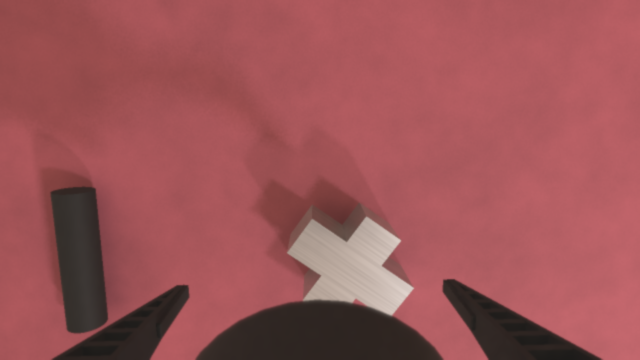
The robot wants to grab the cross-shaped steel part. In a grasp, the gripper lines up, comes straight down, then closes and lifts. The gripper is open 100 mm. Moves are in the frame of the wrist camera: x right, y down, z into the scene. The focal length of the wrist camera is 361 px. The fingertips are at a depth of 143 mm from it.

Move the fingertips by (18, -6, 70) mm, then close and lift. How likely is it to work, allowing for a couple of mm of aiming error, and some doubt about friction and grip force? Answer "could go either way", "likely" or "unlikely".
could go either way
